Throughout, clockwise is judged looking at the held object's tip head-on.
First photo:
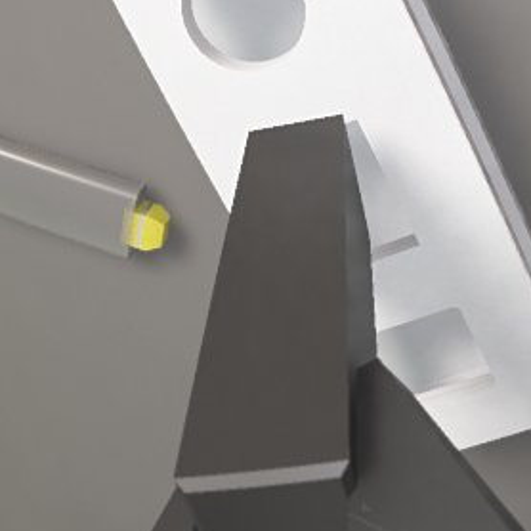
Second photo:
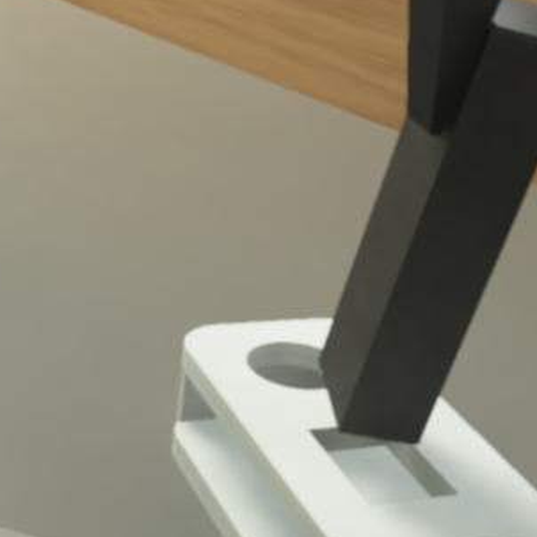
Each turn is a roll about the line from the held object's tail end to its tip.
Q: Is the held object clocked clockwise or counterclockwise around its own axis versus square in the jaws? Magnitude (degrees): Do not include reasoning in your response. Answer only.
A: 25.7° counterclockwise

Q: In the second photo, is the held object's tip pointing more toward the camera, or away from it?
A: Away
